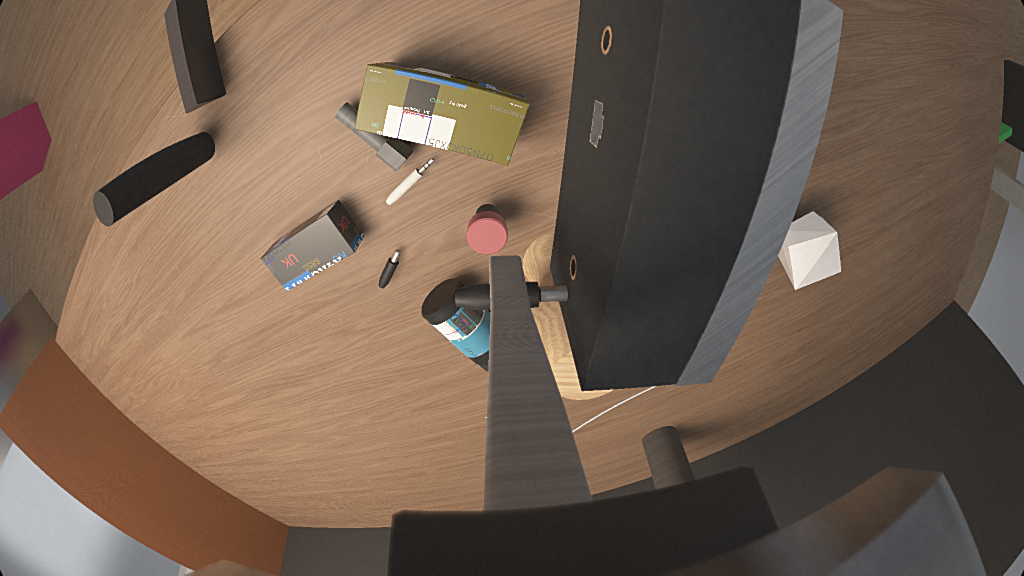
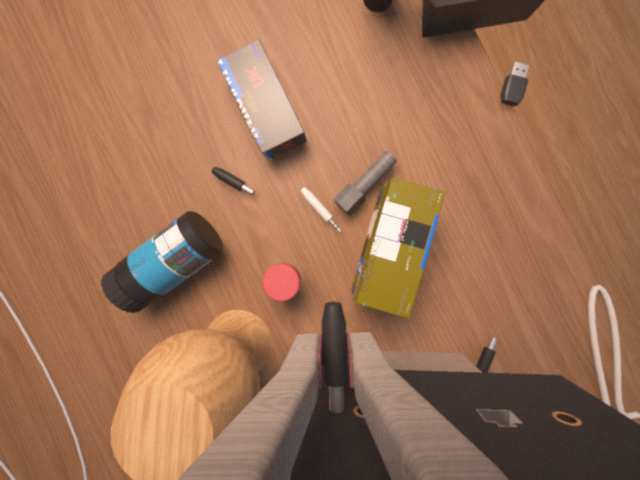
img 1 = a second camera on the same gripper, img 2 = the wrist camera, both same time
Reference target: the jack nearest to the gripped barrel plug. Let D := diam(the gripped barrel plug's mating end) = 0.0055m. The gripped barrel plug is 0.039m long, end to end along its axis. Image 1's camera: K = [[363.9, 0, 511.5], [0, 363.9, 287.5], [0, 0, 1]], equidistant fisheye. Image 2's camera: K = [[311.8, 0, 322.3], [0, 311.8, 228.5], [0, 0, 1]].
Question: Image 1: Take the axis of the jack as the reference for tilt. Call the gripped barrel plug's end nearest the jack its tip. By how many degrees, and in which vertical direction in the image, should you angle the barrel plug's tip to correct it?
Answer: 3° down
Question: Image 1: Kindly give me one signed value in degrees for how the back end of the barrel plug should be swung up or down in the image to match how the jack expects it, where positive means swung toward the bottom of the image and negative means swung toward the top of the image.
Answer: -3°
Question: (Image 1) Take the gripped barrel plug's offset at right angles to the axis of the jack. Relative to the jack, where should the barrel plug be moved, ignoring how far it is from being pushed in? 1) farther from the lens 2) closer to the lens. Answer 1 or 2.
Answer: 2
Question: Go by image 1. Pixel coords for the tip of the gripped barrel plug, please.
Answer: (568, 293)
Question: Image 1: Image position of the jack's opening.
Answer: (573, 267)
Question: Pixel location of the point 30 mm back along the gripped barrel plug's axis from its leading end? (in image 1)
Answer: (483, 296)
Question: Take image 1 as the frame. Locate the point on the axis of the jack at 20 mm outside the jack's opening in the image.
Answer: (514, 266)
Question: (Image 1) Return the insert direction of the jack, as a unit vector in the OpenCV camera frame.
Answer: [1.00, 0.01, 0.08]
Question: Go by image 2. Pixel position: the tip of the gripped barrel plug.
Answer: (336, 410)
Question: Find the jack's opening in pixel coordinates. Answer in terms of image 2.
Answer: (365, 411)
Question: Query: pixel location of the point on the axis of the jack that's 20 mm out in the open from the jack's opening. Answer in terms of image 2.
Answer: (366, 357)
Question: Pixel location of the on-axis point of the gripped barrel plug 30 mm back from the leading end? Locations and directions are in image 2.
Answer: (334, 329)
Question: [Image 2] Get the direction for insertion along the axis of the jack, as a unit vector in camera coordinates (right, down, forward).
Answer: [-0.02, 1.00, -0.01]
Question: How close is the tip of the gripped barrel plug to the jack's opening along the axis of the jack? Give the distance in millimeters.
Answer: 0.3 mm
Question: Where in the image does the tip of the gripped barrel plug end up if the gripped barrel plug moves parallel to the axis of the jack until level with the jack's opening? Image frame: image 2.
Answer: (336, 411)
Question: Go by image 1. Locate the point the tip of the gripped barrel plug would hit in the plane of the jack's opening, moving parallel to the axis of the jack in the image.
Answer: (569, 293)
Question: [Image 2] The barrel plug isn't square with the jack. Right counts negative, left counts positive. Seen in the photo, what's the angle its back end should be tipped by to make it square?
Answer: -3°
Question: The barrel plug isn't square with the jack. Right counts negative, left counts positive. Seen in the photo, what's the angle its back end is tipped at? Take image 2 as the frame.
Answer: 3°
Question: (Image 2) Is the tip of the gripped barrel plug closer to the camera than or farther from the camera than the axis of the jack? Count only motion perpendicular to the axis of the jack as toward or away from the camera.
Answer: closer
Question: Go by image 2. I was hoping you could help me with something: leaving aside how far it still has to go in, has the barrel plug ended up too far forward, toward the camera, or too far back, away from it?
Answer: forward
